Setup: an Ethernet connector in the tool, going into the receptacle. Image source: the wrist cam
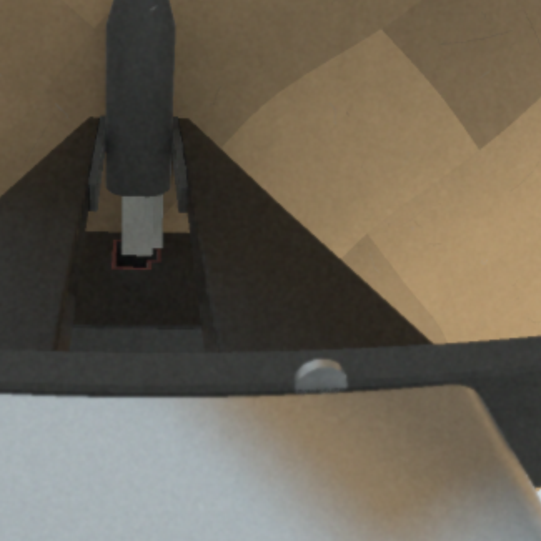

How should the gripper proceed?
Shift the Ethernet connector 1 mm left and 3 mm to the near side. Then guide it straight in.
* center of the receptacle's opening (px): [131, 254]
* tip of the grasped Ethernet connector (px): [137, 243]
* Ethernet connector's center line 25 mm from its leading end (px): [138, 140]
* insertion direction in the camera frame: [-0.04, 0.94, 0.35]
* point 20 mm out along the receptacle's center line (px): [132, 172]
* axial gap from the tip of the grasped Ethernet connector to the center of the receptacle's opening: 1 mm
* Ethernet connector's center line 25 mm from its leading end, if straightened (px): [138, 140]
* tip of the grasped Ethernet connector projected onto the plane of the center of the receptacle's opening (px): [137, 247]
